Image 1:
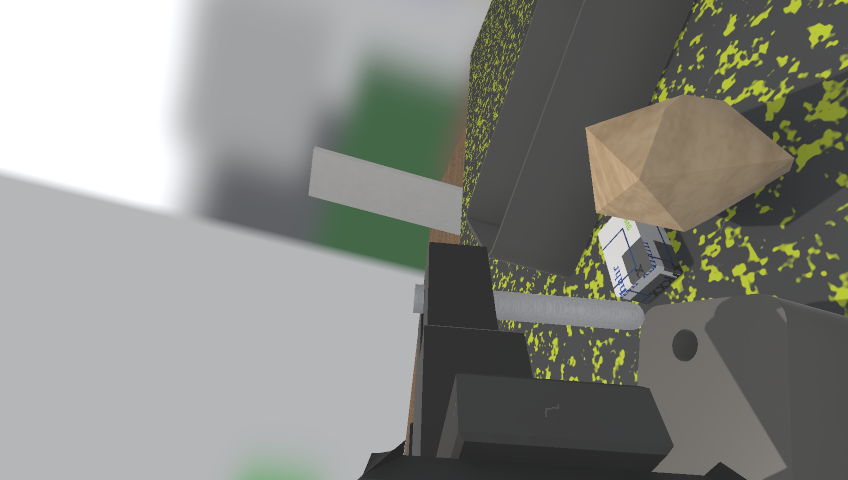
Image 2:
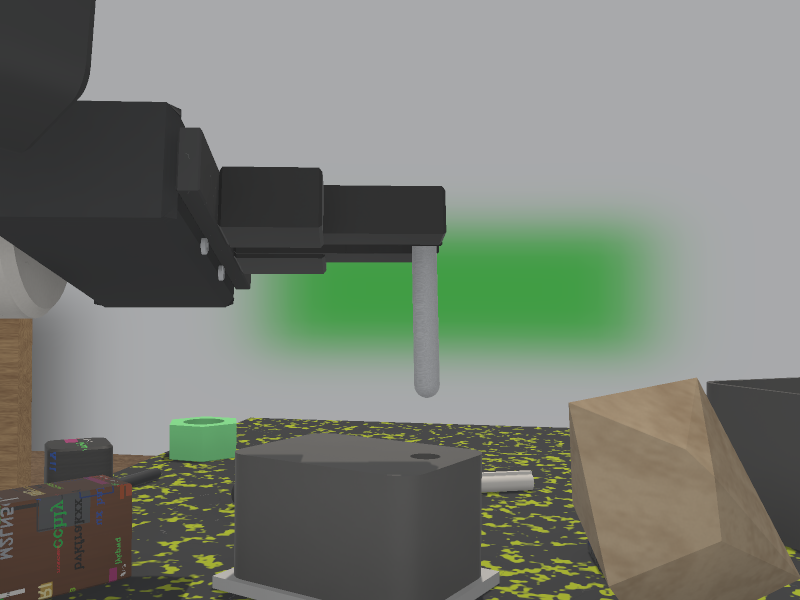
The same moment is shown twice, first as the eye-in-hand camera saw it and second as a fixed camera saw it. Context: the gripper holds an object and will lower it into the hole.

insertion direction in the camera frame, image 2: [-0.01, 1.00, 0.00]

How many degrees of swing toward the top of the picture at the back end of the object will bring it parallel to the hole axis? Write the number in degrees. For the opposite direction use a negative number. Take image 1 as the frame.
8.9

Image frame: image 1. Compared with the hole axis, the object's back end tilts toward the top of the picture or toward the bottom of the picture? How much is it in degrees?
down, 8.9°

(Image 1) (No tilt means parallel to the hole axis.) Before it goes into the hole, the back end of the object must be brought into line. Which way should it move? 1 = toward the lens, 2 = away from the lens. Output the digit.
1

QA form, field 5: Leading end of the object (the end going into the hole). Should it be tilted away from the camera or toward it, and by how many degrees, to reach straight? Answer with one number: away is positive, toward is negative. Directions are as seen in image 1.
7.6°
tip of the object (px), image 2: (427, 397)
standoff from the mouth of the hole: 20 mm
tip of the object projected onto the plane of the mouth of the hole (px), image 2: (426, 460)

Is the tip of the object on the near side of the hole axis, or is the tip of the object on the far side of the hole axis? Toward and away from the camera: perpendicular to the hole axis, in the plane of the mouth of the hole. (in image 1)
near side
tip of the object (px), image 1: (642, 317)
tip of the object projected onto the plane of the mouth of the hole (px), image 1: (700, 331)
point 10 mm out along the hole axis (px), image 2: (425, 425)
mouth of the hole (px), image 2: (425, 456)
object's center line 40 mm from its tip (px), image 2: (424, 273)
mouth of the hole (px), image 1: (684, 345)
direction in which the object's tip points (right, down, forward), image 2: [0.01, 0.98, -0.20]
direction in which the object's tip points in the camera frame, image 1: [1.00, 0.09, 0.04]

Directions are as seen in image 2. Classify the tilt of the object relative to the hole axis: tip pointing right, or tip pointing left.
right

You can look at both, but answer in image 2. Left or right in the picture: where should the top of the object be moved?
Right
